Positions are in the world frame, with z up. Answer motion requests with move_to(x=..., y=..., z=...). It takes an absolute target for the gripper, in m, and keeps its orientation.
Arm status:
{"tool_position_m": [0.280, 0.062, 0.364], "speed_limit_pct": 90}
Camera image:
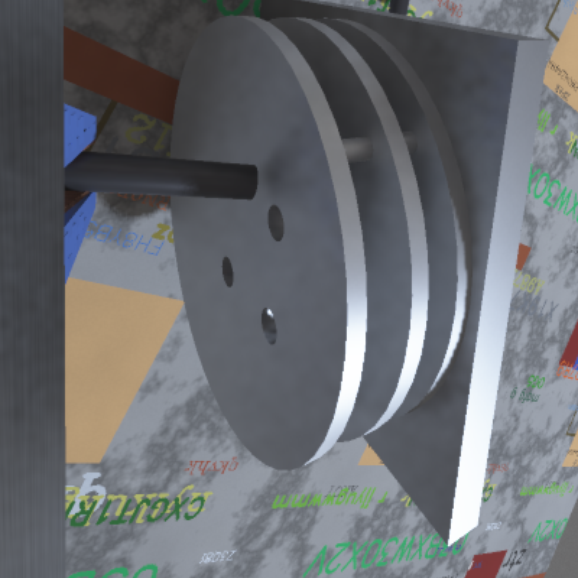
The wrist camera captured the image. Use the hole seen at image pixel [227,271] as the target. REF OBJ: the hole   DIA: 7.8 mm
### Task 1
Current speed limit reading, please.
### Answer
90%
